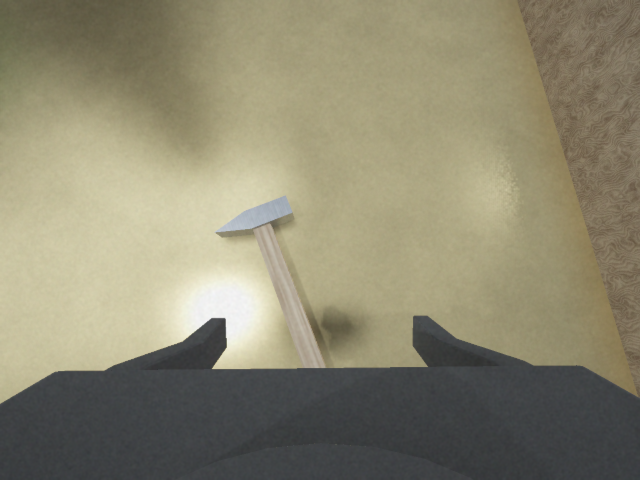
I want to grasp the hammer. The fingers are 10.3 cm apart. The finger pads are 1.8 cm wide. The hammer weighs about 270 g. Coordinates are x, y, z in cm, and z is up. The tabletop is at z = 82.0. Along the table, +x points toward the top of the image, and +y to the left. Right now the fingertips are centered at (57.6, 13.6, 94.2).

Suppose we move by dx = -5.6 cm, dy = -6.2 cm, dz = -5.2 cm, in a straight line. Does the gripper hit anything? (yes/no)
no

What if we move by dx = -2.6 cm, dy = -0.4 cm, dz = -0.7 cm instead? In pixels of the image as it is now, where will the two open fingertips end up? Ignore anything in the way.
(234, 382) and (420, 380)

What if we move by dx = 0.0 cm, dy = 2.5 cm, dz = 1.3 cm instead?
(167, 335) and (372, 333)

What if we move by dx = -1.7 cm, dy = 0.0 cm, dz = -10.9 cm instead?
(266, 338) and (372, 337)
